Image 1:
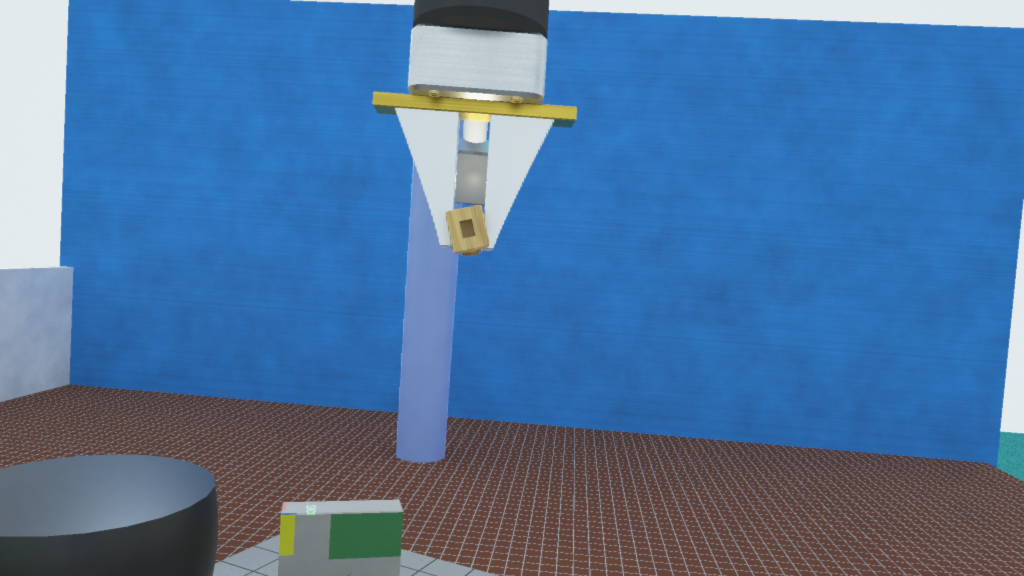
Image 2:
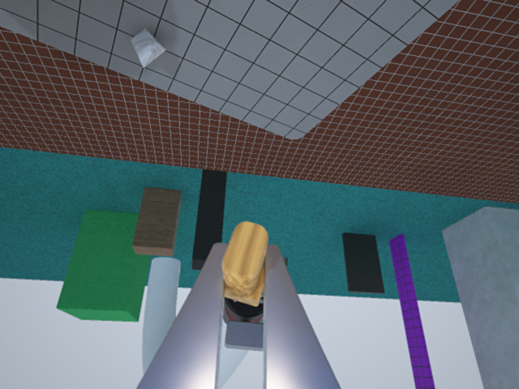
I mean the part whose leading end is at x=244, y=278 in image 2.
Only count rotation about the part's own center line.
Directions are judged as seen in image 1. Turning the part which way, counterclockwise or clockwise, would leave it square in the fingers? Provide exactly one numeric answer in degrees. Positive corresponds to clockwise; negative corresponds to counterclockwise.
15.4
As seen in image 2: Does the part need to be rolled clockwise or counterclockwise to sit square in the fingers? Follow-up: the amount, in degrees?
Counterclockwise, 15.4°
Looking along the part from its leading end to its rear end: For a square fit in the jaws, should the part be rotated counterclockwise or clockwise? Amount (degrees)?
Clockwise, 15.4°
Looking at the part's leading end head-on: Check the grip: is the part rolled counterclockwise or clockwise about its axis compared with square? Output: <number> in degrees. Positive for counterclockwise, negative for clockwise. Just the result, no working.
15.4
